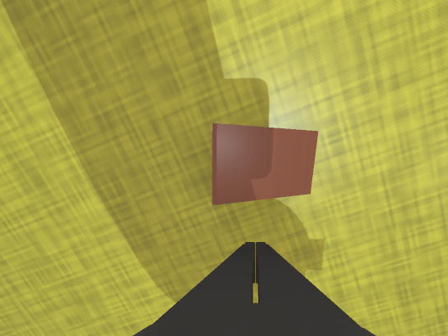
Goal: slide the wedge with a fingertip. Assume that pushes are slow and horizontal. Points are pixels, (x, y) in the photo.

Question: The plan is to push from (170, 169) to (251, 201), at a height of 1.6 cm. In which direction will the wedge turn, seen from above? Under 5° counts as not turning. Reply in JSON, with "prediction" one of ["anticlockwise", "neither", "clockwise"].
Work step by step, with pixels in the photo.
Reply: In the photo, it goes mostly right.
The center of mass is at (255, 162).
The push's line passes below the center of mass.
Pushing right, below the center of mass, turns it counterclockwise.
Answer: {"prediction": "anticlockwise"}
